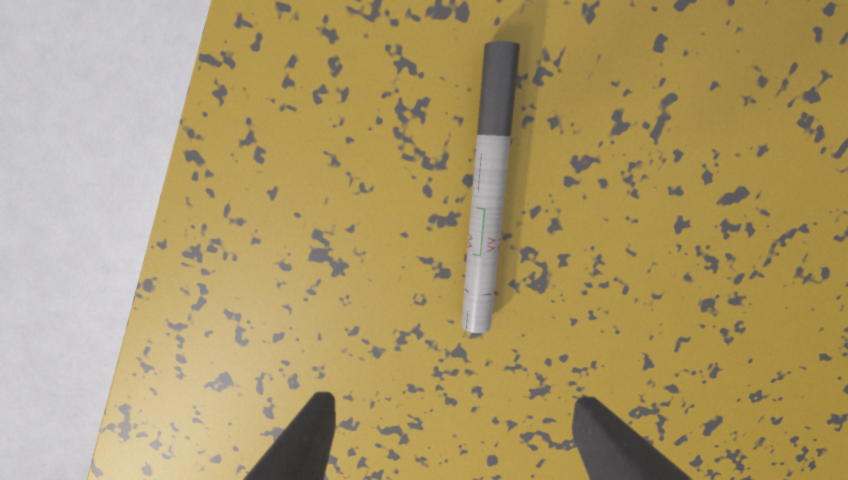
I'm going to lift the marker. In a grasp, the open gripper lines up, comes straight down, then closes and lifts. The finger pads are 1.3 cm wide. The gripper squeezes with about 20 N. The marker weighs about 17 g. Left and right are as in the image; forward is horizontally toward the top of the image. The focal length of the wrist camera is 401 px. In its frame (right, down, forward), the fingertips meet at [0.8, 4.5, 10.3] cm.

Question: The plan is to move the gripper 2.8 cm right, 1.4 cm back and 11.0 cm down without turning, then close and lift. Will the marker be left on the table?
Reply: No

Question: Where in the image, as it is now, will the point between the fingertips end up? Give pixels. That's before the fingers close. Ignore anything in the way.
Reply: [490, 297]

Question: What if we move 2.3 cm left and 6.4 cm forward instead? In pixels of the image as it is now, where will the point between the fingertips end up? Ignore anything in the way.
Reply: [354, 160]

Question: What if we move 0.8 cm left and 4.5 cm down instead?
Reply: [423, 332]

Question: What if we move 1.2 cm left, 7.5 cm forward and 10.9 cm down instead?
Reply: [414, 124]

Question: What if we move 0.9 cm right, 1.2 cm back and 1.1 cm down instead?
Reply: [482, 422]

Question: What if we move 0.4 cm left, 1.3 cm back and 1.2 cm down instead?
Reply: [436, 425]

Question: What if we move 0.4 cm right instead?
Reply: [471, 413]

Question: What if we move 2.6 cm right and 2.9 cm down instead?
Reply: [528, 353]

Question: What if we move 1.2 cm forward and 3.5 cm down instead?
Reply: [447, 314]
